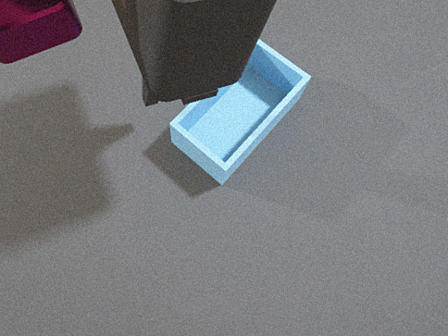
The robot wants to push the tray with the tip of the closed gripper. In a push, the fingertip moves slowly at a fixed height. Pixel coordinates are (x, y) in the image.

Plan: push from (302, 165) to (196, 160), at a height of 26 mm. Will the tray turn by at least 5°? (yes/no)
yes
